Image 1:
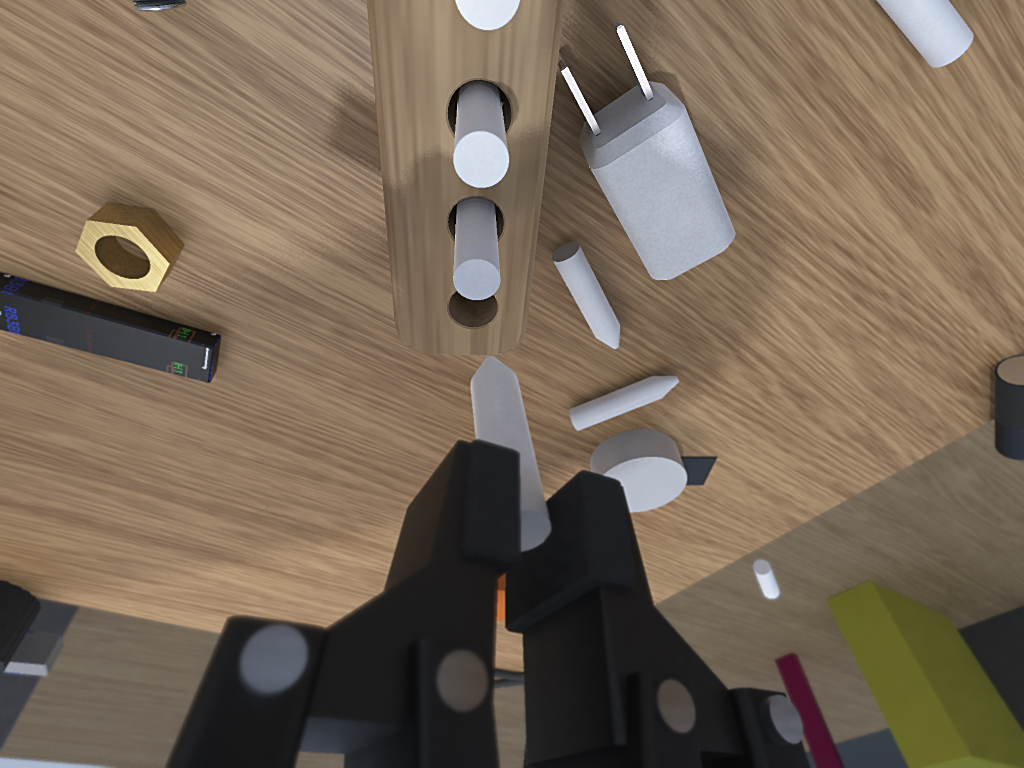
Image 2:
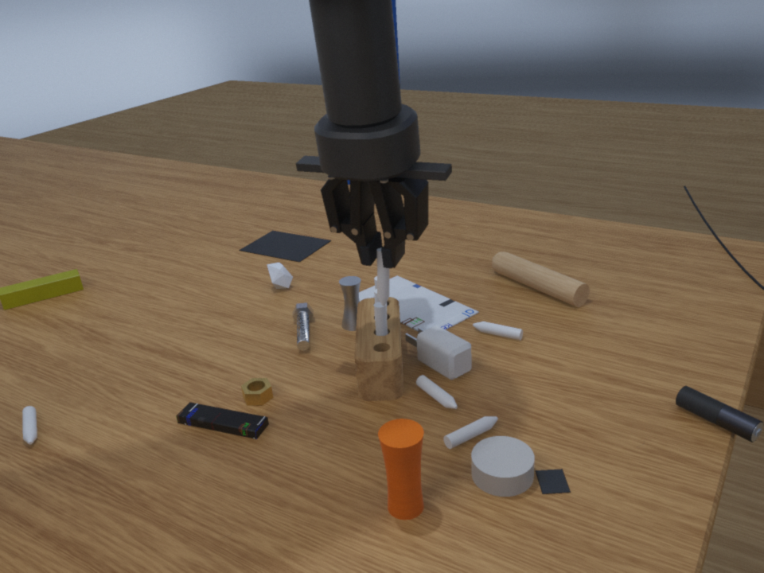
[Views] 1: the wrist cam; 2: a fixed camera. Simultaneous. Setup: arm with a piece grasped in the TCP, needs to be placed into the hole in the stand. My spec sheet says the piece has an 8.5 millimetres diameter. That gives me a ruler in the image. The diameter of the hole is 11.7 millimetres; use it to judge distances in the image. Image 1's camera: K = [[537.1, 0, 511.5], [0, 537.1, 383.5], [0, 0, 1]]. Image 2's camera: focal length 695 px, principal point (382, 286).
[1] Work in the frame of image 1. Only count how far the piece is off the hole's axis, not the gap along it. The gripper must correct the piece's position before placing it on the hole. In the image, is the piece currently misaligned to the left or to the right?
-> To the right
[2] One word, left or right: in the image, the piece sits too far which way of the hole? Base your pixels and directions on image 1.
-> right
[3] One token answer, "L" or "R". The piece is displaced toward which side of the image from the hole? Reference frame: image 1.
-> R
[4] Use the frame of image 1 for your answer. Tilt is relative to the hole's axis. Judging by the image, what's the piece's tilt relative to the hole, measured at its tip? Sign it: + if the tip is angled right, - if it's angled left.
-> -3.9°
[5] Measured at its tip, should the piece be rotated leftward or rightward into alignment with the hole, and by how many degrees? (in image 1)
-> Rightward, 3.9°
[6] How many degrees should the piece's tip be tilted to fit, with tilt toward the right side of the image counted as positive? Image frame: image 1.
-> 3.9°
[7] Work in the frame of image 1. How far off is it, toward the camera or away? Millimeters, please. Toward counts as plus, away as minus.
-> +8 mm
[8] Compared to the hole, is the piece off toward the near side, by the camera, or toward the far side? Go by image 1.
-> Toward the near side, 8 mm.
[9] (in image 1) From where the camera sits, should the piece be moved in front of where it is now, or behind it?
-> behind
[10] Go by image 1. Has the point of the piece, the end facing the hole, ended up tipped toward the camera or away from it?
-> Away from it
